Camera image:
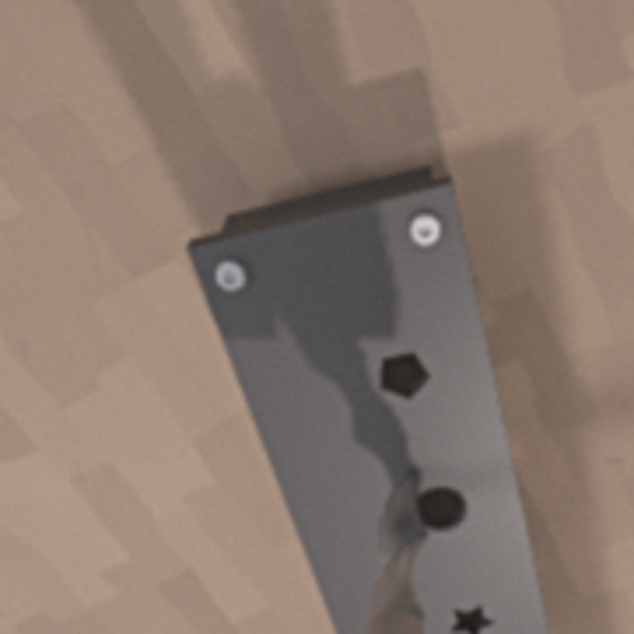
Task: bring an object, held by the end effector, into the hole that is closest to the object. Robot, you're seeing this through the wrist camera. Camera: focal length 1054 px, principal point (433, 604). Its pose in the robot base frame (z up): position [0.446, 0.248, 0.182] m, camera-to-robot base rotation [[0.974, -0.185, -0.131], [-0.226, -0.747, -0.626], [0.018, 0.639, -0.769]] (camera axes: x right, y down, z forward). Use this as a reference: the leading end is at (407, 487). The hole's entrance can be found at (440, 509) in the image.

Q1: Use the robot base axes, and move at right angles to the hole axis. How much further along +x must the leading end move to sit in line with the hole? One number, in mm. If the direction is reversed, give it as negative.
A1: 5
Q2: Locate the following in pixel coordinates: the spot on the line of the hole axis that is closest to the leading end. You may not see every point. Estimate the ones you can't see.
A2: (440, 511)
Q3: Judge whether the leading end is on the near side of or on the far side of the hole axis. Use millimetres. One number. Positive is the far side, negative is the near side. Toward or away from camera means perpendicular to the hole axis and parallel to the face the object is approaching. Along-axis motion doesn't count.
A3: -5
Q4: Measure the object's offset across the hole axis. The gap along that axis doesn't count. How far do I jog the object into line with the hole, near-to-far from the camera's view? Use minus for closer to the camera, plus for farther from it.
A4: +5 mm
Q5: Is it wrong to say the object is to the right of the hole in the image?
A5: Yes
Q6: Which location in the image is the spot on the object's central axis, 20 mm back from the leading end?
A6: (401, 551)
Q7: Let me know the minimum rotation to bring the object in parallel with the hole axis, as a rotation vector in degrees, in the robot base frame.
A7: [1, 2, 0]
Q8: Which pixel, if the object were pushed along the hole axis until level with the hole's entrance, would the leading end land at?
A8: (407, 486)
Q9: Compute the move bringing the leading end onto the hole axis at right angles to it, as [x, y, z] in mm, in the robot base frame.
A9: [4.8, -6.6, 0.0]
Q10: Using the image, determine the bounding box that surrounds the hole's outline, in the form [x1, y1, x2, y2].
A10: [415, 488, 465, 530]
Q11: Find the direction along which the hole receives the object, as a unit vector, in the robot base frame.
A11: [0.00, 0.00, -1.00]
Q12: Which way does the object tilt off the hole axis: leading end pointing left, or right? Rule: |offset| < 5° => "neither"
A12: neither
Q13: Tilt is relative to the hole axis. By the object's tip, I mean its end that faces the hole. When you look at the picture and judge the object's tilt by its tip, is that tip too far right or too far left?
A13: The tip is too far right.
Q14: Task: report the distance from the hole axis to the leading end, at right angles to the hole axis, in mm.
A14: 8
